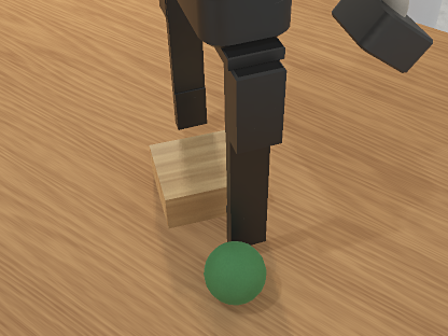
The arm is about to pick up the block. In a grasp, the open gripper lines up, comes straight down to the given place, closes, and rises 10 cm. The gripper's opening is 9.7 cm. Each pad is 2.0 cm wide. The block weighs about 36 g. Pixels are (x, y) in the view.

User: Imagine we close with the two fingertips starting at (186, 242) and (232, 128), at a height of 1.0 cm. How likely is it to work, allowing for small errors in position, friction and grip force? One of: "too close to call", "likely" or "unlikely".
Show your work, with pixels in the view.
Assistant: Way in: clear.
The fingers overlap it by 1.4 cm from their tips.
Width at the pads: 6.2 cm
Once gripped, the pads press on it about 10° from head-on.
Weight: about 36 g
Center of mass: (202, 176), 0.7 cm horizontally from the middle of where it's gripped
The pads can hold that.
Answer: likely
